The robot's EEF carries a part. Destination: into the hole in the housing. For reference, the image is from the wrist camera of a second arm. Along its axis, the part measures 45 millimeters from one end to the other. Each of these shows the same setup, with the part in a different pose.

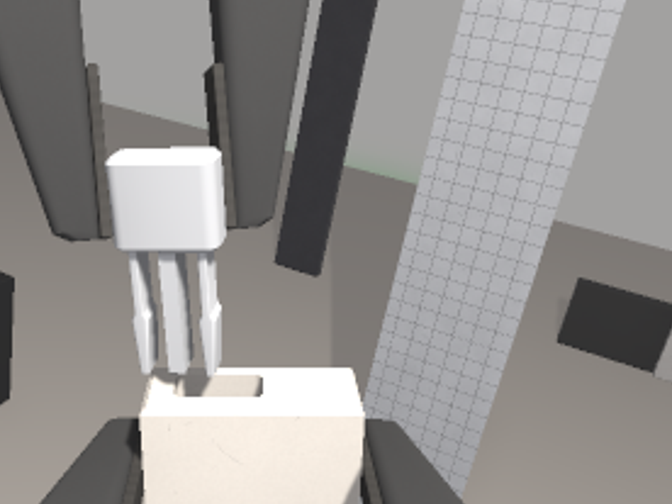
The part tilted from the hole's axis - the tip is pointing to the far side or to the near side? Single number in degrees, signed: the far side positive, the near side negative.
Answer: 0

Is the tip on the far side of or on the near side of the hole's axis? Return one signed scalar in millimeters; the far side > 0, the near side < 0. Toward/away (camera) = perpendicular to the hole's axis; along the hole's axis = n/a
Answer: 2.6

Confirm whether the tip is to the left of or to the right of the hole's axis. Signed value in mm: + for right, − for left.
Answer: -7.6
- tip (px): (182, 365)

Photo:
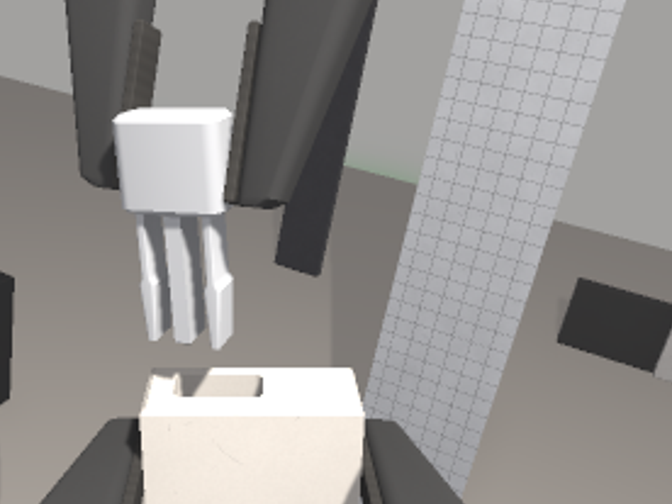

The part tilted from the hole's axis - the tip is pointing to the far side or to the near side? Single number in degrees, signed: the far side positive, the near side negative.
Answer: -1

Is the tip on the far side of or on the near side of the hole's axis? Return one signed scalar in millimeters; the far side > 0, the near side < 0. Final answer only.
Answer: 0.3

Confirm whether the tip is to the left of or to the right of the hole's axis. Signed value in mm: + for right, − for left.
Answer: -5.5
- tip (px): (191, 336)

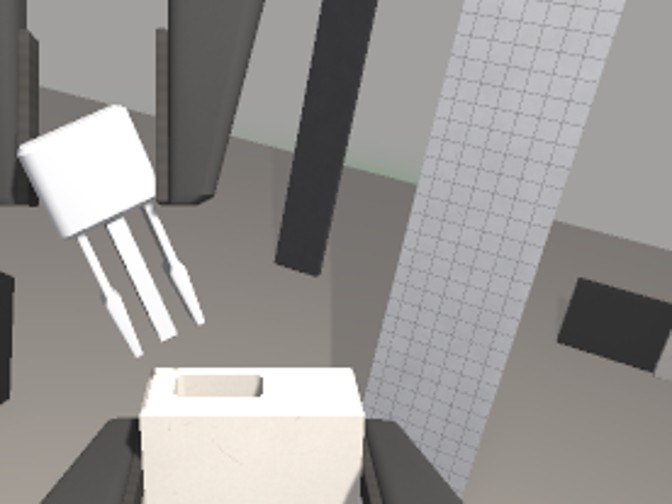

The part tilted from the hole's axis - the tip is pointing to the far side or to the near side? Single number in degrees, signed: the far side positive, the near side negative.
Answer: -1

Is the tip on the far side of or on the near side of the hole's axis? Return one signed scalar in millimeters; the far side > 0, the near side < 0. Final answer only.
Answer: 0.8

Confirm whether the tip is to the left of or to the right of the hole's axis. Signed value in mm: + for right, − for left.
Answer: -10.4
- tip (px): (166, 333)

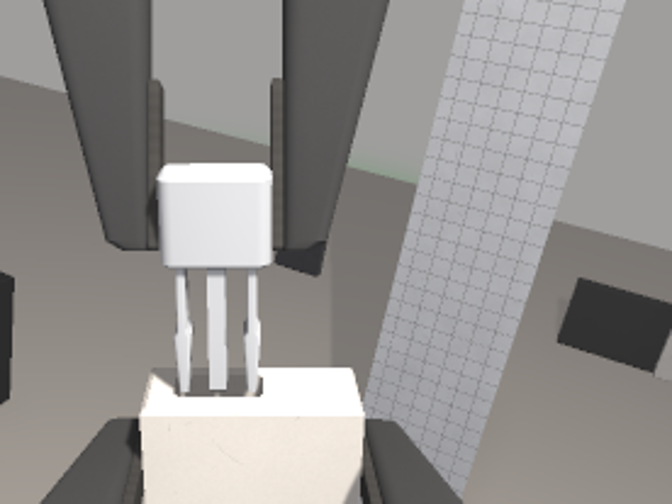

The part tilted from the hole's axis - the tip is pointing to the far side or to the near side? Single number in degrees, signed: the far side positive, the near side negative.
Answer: 0

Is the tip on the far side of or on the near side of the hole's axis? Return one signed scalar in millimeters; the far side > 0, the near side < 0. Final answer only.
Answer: 0.0

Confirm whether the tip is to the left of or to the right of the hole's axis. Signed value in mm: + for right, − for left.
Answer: 0.0
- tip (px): (218, 382)

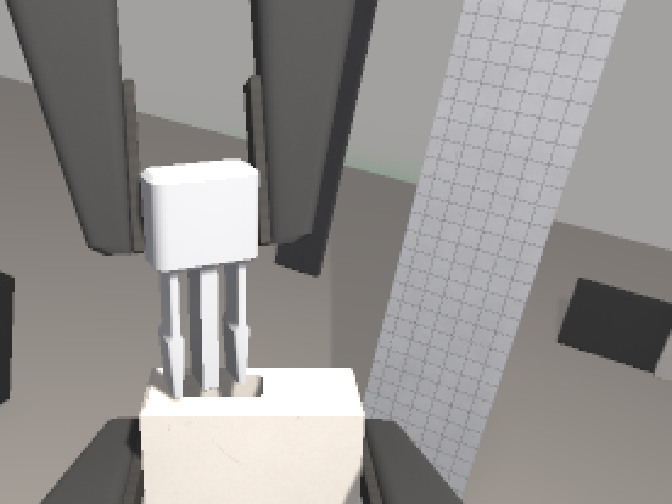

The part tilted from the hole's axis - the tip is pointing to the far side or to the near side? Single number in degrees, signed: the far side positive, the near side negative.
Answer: 0

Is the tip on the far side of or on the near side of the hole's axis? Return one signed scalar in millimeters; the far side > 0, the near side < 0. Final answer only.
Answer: 0.0

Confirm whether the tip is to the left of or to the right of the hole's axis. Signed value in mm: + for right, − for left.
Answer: -2.9
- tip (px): (205, 381)
